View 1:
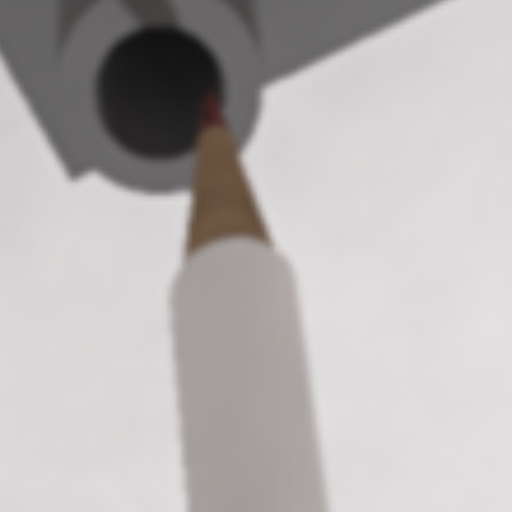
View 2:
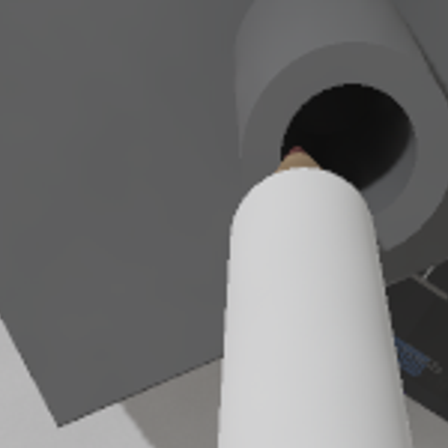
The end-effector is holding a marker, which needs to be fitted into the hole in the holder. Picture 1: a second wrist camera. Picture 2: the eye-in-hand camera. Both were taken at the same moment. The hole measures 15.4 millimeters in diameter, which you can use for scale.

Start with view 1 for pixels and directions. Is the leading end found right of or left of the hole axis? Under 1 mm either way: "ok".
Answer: Right
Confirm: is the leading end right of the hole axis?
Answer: Yes
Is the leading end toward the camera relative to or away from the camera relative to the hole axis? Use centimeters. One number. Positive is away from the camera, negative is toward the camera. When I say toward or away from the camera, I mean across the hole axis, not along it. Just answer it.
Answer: 0.05
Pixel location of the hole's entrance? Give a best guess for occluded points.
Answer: (160, 96)
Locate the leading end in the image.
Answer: (210, 97)
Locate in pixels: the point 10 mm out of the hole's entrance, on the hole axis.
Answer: (162, 153)
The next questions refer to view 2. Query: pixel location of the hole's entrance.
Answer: (348, 154)
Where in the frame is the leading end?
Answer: (297, 152)
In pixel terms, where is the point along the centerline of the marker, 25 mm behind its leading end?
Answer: (300, 217)
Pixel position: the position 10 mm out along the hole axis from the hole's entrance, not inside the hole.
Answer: (355, 178)
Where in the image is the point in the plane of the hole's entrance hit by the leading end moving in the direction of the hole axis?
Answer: (297, 152)
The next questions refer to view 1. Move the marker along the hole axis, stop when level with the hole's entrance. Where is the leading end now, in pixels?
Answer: (210, 96)
